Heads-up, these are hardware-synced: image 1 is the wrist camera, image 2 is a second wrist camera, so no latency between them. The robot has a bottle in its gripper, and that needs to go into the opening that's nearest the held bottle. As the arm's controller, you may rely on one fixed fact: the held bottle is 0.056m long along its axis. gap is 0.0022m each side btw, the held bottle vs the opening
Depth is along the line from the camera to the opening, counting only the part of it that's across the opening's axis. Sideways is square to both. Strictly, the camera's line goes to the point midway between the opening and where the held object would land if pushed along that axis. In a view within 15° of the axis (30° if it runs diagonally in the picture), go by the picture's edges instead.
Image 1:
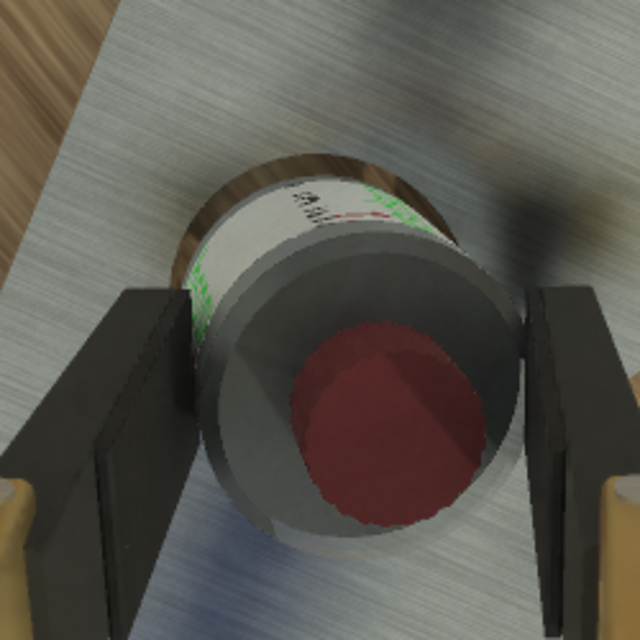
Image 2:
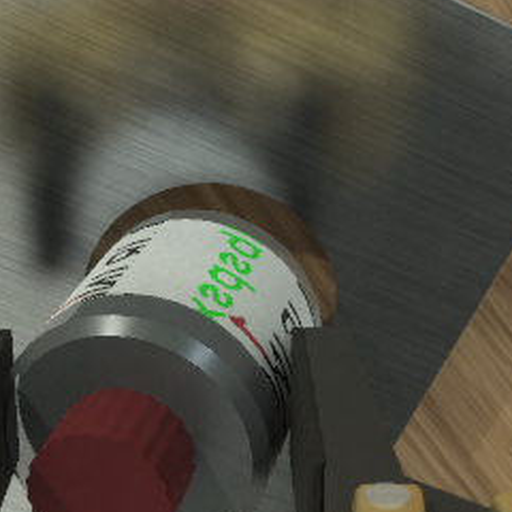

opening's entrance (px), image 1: (319, 302)
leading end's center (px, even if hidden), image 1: (317, 309)
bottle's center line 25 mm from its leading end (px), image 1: (347, 358)
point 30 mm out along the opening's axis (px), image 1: (298, 362)
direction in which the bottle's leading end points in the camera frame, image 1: [-0.24, -0.19, 0.95]
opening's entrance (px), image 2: (209, 302)
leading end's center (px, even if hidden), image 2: (208, 313)
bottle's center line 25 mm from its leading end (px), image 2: (166, 384)
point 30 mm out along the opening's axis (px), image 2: (206, 388)
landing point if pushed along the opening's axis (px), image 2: (208, 302)
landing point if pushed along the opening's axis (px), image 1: (320, 302)

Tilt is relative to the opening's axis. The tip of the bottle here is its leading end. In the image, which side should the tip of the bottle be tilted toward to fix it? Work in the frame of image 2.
Left

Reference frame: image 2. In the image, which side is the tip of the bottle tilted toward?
Right

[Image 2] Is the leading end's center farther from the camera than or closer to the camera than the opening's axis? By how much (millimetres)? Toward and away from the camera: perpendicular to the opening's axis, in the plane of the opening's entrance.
0.1 mm farther

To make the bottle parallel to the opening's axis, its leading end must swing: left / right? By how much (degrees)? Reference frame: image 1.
13° right

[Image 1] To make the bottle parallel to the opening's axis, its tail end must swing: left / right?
left
